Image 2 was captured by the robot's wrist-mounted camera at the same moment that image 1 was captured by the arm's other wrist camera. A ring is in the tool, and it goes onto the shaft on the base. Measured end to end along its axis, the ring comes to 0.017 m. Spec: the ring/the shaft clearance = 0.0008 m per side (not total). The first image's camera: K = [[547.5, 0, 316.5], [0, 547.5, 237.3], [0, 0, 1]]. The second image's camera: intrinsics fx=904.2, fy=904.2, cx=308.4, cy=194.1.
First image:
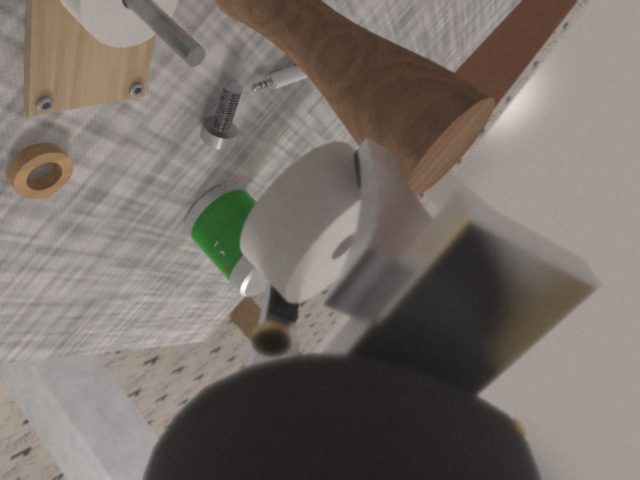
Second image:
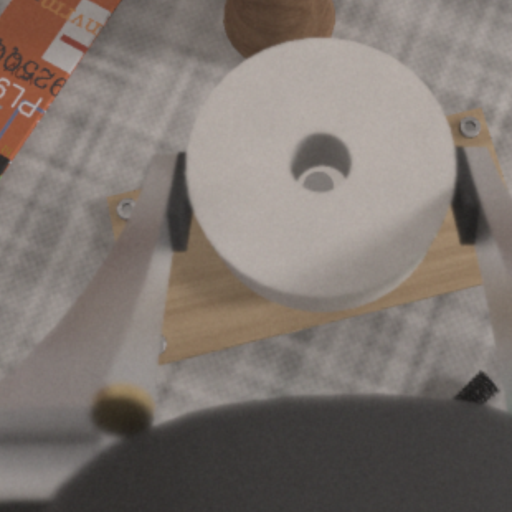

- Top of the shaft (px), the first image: [196, 57]
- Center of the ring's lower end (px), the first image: [298, 202]
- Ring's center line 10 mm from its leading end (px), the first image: [326, 228]
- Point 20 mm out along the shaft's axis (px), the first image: [236, 95]
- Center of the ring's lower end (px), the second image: [322, 192]
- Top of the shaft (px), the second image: [318, 186]
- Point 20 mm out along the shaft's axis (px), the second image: [318, 160]
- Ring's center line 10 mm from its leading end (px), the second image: [321, 175]
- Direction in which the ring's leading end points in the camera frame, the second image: [0.03, 0.26, 0.97]
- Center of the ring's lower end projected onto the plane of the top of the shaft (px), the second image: [319, 269]
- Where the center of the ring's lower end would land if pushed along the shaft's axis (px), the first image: [146, 50]
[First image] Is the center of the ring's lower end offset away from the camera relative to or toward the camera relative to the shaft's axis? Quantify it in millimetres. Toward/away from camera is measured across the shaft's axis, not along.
Toward, 18 mm
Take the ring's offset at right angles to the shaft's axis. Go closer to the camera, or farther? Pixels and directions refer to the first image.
Farther.
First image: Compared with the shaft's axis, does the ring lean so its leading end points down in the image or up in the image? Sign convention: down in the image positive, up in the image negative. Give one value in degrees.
1
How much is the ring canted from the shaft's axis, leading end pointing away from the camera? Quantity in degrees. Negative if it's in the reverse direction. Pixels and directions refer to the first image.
1
